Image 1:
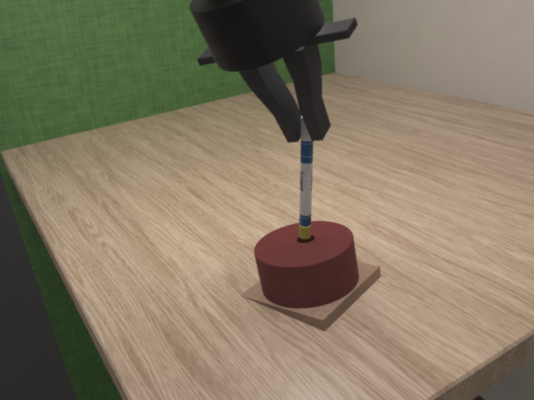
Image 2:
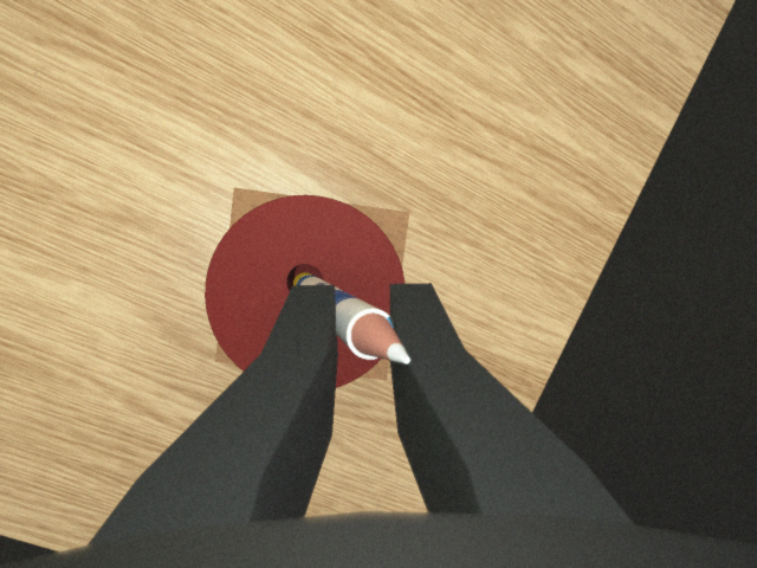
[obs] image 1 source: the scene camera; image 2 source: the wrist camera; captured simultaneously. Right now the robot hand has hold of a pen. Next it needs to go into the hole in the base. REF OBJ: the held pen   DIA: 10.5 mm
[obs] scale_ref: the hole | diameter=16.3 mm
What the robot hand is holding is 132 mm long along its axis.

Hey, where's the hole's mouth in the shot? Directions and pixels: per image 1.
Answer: [305, 238]
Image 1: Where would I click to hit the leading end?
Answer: [304, 236]
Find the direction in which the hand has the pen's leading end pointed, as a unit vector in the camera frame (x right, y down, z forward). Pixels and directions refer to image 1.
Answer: [0.01, 0.89, 0.46]
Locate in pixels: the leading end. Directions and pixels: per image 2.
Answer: [304, 284]
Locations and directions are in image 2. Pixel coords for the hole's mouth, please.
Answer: [305, 282]
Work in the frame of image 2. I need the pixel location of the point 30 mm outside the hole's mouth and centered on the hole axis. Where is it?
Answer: [298, 289]
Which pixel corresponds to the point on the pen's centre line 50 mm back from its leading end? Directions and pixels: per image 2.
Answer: [323, 298]
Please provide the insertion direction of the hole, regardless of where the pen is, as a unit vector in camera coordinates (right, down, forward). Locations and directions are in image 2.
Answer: [-0.08, -0.09, 0.99]
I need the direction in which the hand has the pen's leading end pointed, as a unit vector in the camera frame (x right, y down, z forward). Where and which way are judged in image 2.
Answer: [-0.28, -0.09, 0.96]
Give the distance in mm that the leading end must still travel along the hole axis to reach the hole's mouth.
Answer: 2.3 mm
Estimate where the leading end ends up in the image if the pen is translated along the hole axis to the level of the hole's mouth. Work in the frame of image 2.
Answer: [305, 284]
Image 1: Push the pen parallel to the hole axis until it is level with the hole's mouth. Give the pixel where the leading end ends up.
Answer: [305, 239]
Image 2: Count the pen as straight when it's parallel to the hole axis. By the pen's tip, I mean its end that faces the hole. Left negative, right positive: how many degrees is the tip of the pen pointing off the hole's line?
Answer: -12°
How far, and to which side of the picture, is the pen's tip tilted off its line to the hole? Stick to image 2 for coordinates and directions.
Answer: 12° to the left
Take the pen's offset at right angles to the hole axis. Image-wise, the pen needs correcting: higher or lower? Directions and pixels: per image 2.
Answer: Higher
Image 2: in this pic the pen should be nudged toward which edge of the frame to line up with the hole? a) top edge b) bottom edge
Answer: a
